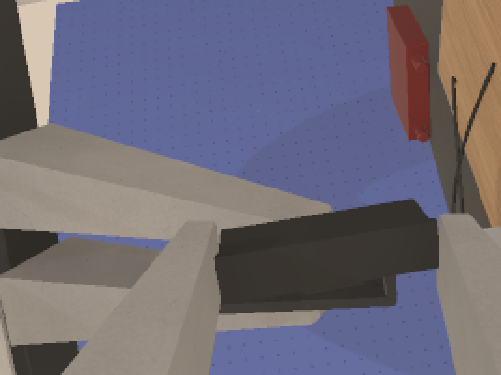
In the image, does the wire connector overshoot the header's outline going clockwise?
No.
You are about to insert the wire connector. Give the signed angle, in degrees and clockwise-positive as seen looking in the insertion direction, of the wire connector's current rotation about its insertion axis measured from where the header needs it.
-5°
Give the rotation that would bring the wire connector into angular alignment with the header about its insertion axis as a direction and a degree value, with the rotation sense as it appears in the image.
clockwise 5 deg
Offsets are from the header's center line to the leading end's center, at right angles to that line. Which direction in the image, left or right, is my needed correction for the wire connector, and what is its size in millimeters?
Left, 4.7 mm
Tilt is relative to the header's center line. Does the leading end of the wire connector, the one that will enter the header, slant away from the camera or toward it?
away
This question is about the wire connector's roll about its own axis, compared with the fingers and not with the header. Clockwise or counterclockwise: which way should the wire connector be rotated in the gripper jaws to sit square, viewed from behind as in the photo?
Clockwise
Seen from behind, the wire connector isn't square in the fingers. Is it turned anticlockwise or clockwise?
anticlockwise
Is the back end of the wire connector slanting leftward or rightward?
It slants rightward.
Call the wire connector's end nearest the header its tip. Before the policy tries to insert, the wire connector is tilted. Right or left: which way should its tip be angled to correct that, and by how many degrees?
Right, 5 degrees
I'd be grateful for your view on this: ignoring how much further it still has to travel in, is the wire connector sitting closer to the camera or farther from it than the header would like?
closer
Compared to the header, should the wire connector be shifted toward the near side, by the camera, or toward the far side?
Toward the far side, 16.0 mm.
